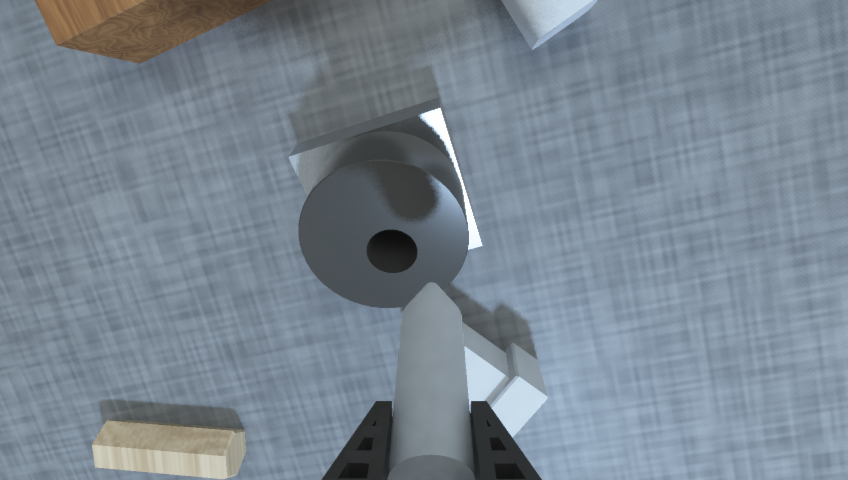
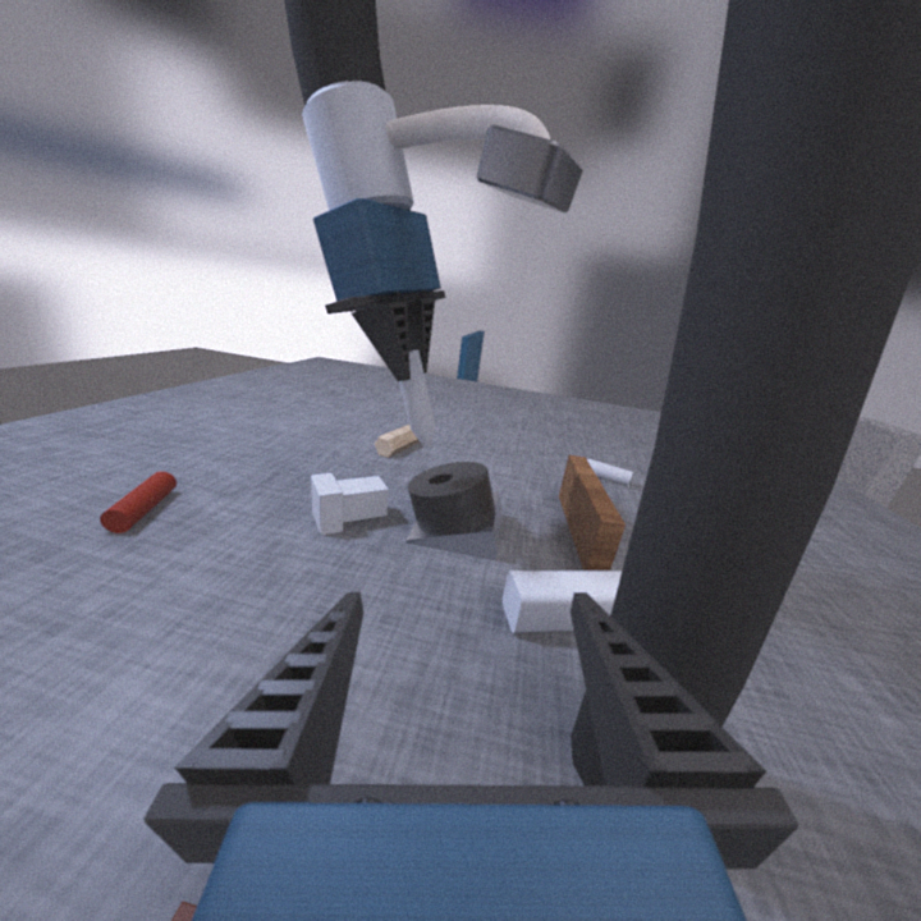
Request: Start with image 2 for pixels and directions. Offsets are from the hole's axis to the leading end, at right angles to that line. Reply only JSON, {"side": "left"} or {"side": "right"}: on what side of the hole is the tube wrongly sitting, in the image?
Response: {"side": "left"}

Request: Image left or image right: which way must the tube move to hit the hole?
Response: Image right

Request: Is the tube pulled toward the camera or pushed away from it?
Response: pulled
